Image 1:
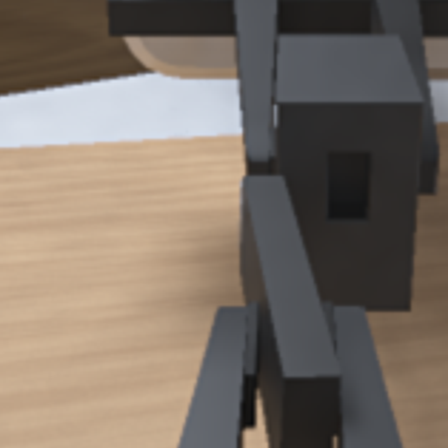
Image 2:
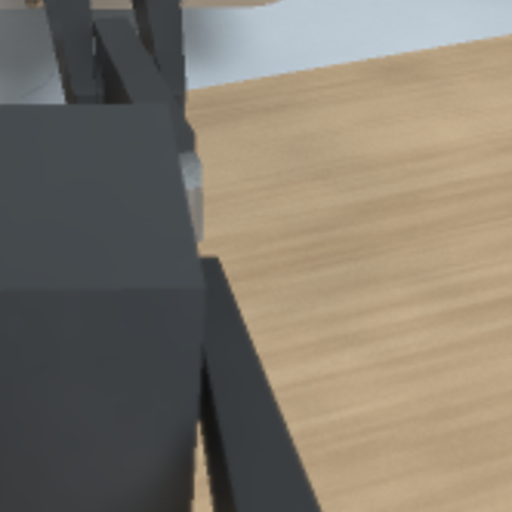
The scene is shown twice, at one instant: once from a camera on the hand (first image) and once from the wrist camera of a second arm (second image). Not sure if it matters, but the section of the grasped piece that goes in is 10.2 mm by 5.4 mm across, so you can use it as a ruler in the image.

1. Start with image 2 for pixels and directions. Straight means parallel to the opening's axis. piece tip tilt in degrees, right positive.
7.7

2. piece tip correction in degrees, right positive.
-7.7

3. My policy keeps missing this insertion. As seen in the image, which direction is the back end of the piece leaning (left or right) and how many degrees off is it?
Left, 7.7 degrees

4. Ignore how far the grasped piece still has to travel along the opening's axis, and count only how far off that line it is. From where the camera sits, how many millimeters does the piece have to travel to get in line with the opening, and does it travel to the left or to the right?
12.9 mm, to the left

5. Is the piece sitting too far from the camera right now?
Yes

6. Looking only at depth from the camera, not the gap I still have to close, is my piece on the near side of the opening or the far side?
It's on the far side.
